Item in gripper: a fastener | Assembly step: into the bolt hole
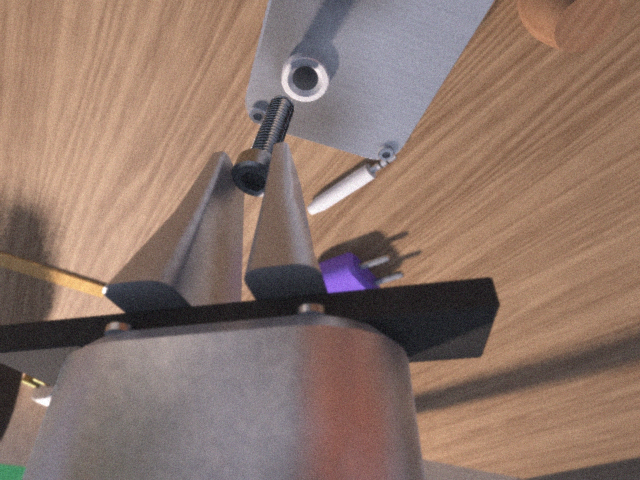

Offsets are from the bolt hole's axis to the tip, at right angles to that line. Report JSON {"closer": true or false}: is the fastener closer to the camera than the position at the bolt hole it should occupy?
{"closer": false}

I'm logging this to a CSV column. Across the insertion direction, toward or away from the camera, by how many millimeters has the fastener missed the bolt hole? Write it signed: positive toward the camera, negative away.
-5.6

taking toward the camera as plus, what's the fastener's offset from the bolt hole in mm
-5.6 mm

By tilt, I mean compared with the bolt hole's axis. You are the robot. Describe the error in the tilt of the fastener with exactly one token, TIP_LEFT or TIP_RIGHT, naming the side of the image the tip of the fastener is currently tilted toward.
TIP_RIGHT

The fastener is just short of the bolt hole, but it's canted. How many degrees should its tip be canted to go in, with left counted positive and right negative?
+8°

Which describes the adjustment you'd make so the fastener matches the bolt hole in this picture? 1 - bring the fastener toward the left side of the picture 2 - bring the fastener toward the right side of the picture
2

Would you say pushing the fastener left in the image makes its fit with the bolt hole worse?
Yes
